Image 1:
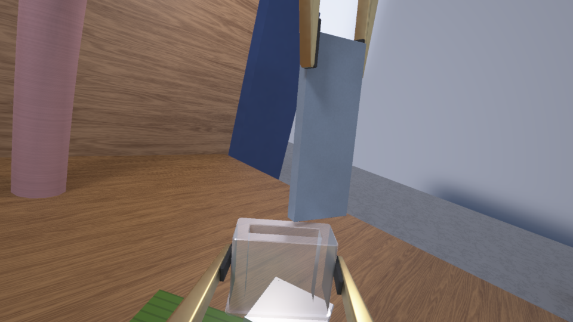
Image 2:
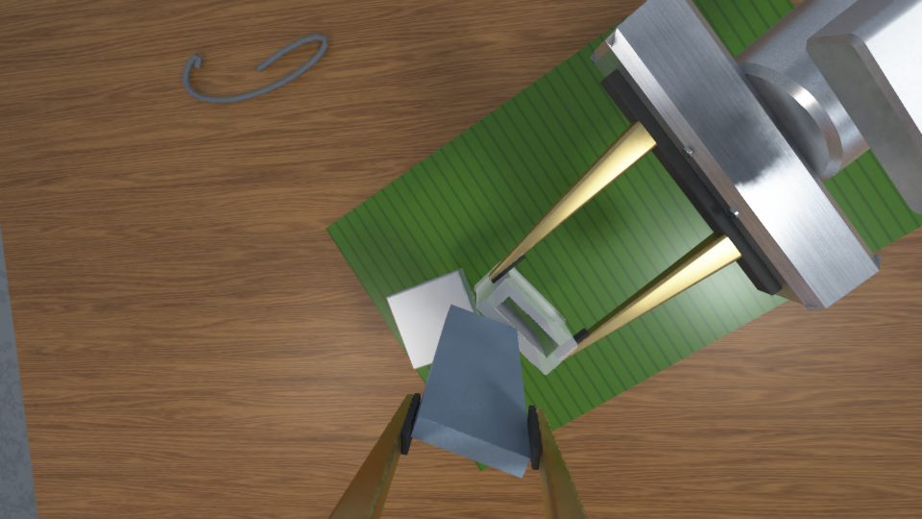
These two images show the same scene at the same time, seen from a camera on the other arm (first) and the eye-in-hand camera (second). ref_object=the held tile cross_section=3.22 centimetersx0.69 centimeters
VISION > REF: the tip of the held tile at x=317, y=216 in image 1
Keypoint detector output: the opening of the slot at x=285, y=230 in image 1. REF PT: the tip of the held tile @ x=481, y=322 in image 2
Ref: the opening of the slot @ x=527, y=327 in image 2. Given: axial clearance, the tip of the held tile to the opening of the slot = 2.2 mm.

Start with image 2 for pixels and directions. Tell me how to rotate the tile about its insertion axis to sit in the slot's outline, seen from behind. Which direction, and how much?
Clockwise, 24 degrees
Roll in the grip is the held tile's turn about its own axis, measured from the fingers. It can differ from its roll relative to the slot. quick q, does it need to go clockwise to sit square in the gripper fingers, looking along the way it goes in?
no
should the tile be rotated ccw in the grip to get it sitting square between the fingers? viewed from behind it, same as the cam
yes
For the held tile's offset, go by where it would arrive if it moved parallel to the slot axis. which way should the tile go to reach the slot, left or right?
right
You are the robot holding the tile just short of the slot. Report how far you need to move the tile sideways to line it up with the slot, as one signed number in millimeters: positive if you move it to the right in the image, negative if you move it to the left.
+20.6 mm
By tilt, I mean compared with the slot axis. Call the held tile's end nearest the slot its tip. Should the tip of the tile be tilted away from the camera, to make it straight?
Yes
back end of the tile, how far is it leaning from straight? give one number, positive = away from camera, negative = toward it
+3°
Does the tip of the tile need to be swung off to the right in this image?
No.
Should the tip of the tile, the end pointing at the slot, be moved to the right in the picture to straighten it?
No
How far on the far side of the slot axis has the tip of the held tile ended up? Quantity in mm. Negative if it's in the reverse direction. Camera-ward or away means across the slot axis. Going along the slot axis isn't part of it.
-7.1
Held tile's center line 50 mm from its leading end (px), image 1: x=327, y=120
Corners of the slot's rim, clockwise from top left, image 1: x=250, y=223, x=319, y=228, x=321, y=237, x=248, y=232
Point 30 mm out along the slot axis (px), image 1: x=291, y=169
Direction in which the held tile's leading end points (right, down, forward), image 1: [-0.08, 0.98, 0.16]
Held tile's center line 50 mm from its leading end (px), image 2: x=476, y=376
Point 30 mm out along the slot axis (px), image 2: x=536, y=352
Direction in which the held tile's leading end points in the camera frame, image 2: [0.08, -0.24, 0.97]
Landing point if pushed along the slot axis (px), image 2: x=481, y=321
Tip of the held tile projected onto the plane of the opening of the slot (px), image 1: x=317, y=220
